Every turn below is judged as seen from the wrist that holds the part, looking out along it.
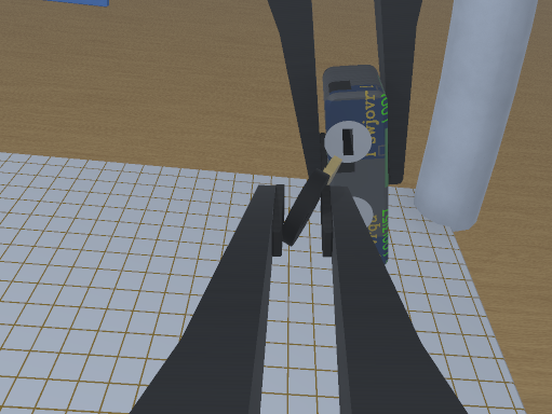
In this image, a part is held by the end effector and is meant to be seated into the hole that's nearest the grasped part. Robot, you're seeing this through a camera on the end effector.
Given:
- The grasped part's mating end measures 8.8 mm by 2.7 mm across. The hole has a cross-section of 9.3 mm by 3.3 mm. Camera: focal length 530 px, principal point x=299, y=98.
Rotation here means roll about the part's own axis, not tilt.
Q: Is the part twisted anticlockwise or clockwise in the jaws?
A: clockwise
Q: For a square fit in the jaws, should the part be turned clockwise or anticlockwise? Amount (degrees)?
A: anticlockwise, 24°
